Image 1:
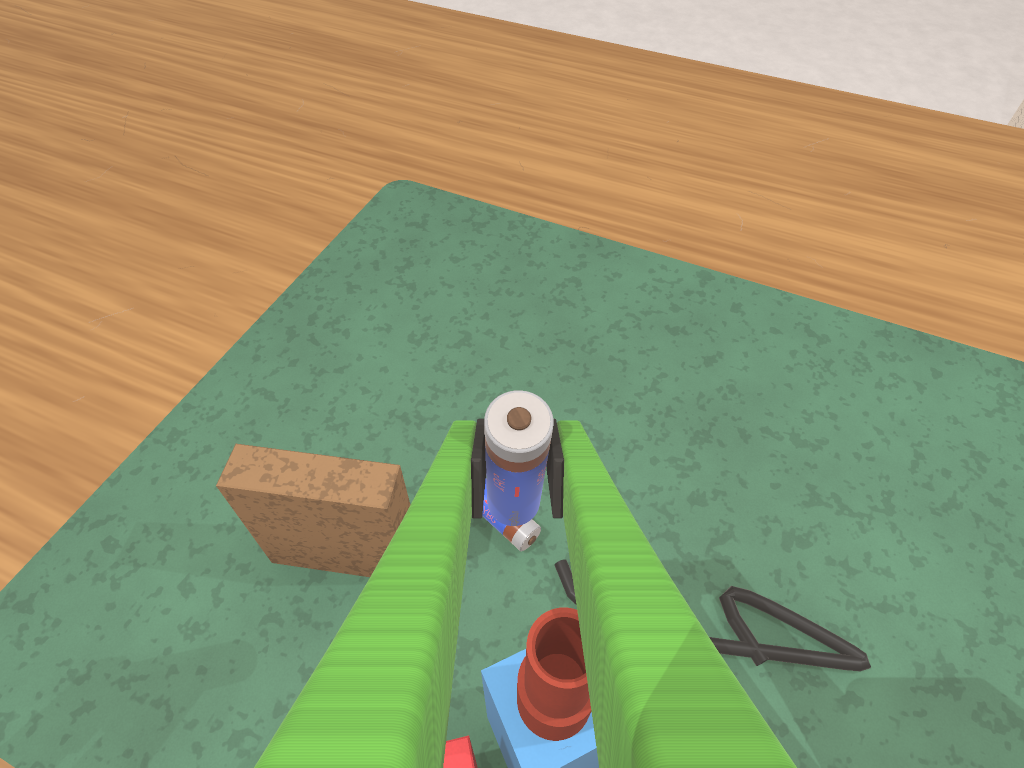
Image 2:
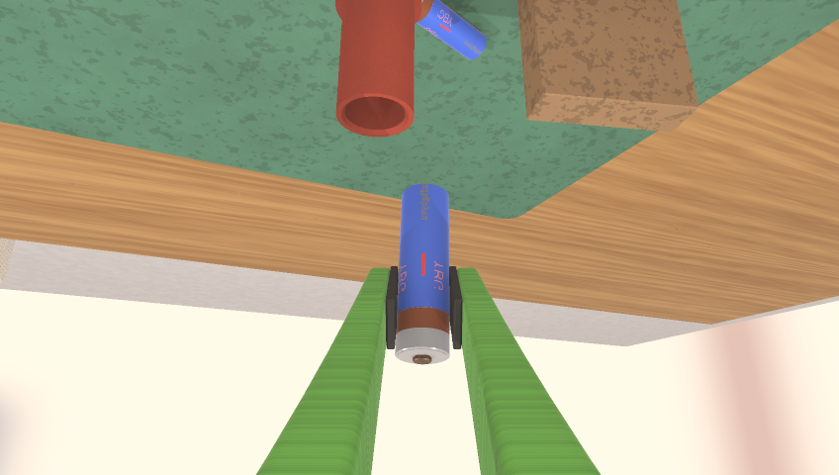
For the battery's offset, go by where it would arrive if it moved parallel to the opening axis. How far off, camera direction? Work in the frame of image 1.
35.6 mm too far from the camera.
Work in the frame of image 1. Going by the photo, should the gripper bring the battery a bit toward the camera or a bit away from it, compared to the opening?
A bit toward the camera, 35.6 mm.
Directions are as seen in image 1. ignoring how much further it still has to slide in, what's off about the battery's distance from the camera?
it's too far
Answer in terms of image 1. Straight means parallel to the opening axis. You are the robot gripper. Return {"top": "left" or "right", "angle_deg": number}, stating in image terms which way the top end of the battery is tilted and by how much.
{"top": "right", "angle_deg": 2}
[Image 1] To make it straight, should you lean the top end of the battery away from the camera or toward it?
away
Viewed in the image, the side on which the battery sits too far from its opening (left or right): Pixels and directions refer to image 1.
Left
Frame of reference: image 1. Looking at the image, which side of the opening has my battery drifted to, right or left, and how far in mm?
Left, 16.3 mm
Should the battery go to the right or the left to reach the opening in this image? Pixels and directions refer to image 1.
The right
